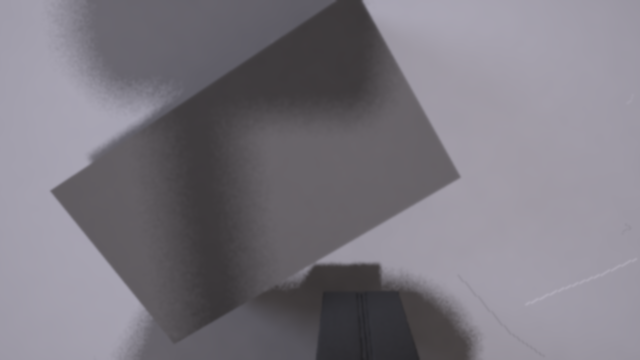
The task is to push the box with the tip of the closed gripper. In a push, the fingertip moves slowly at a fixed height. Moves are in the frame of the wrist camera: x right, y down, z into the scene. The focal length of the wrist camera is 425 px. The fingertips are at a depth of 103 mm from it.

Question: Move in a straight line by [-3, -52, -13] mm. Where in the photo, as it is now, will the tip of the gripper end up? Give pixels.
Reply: [351, 83]

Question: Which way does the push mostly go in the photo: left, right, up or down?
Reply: up

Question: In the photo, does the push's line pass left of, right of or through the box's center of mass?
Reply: Right of it

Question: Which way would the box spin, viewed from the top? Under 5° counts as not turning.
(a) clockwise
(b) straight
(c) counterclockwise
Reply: c
